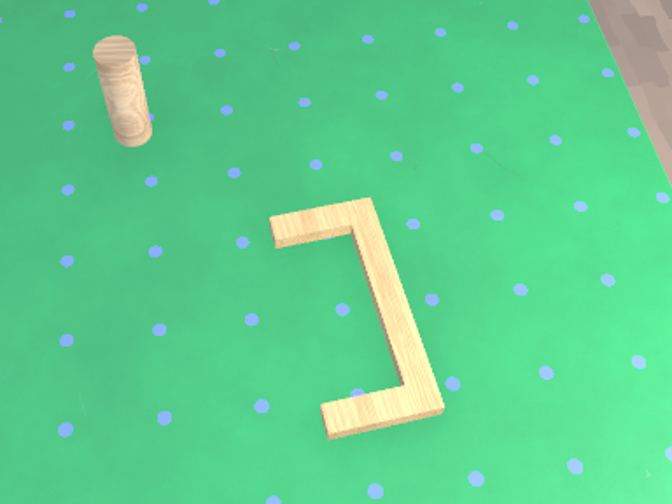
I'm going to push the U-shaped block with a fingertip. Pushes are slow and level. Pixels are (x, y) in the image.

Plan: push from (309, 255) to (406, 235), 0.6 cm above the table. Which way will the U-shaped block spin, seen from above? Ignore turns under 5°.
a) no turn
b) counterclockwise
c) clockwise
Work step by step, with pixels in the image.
In the image, it goes mostly right.
The center of mass is at (368, 306).
The push's line passes above the center of mass.
Pushing right, above the center of mass, turns it clockwise.
Answer: c
